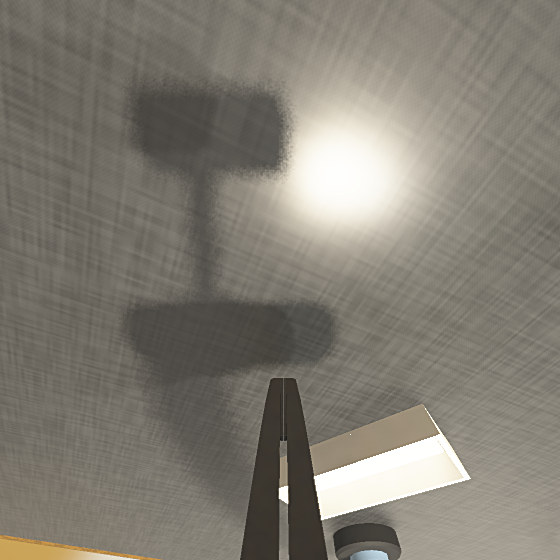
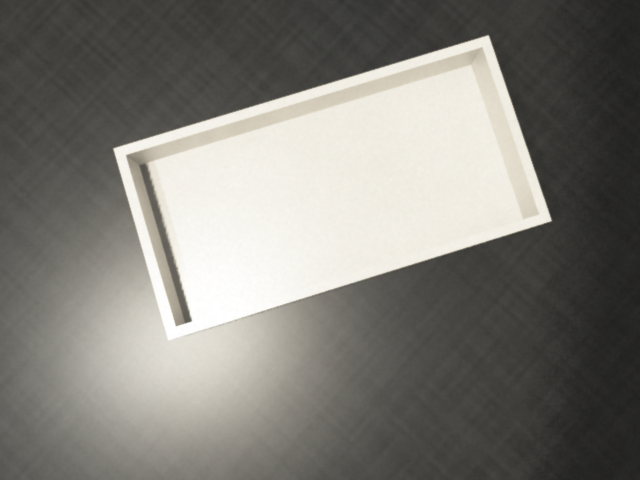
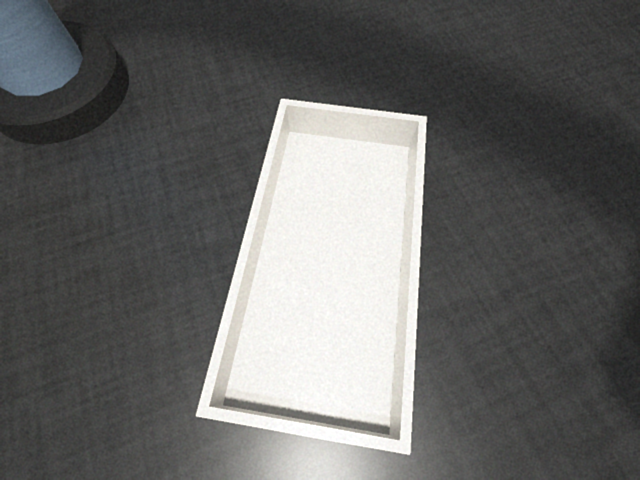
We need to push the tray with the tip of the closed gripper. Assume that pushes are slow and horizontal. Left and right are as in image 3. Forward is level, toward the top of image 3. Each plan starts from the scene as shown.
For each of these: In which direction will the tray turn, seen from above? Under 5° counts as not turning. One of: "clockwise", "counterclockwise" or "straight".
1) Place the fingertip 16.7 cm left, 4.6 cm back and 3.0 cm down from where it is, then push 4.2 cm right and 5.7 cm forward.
counterclockwise
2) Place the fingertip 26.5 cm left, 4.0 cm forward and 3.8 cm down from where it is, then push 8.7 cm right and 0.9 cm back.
counterclockwise
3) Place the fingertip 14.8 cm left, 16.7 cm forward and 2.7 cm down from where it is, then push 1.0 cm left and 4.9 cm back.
straight
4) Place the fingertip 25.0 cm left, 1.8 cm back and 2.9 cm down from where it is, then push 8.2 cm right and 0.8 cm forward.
counterclockwise
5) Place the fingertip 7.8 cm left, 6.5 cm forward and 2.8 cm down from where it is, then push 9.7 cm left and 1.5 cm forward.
counterclockwise
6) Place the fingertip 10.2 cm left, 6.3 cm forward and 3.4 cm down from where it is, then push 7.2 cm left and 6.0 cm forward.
counterclockwise
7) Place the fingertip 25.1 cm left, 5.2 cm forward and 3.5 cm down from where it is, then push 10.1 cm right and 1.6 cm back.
counterclockwise
